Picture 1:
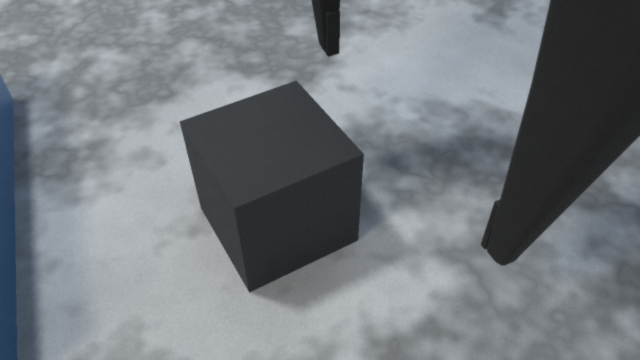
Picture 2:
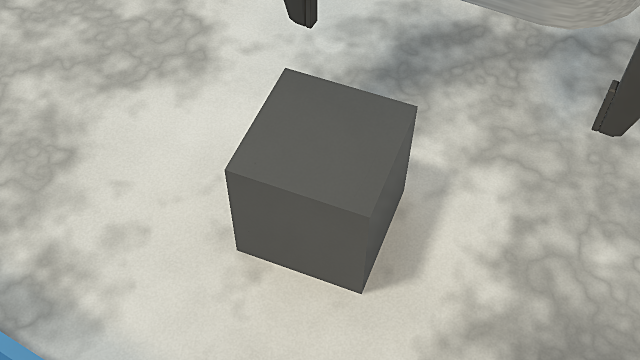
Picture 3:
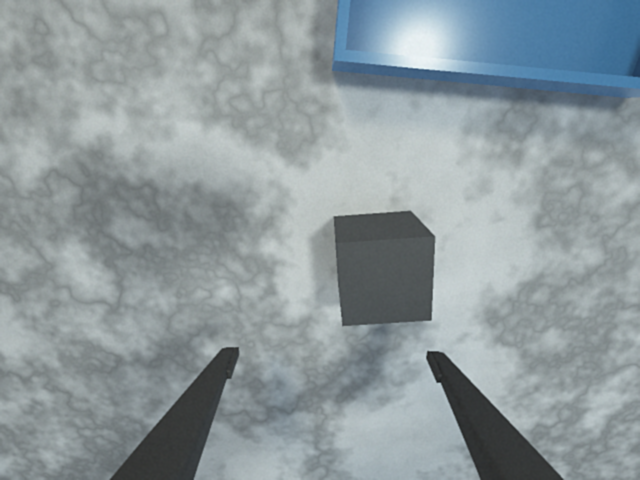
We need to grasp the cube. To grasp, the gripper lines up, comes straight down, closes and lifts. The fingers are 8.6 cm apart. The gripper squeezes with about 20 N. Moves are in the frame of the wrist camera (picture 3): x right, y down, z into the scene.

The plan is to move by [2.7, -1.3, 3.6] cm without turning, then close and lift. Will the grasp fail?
Yes
